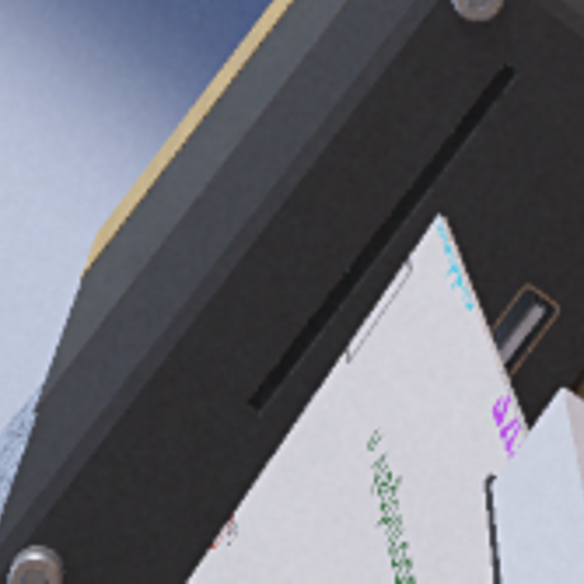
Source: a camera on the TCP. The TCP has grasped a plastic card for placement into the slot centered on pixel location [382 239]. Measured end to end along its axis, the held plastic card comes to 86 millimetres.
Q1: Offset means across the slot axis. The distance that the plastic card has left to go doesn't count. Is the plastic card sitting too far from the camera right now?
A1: Yes
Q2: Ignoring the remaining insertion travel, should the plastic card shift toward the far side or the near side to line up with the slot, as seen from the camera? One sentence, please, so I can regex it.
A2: It should shift toward the near side.
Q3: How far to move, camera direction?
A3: 4.8 mm toward the camera.
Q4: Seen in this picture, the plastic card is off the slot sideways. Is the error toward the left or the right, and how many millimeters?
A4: Toward the left, 10.1 mm
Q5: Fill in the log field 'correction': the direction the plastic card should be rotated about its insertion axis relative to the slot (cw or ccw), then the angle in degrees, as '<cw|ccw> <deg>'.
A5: cw 2
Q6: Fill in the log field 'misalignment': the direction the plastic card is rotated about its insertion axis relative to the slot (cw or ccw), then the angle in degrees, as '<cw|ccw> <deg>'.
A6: ccw 2
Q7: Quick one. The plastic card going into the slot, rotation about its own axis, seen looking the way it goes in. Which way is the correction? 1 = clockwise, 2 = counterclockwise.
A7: 1
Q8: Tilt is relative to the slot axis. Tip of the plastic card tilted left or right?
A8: Left
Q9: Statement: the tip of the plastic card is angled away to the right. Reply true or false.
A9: false
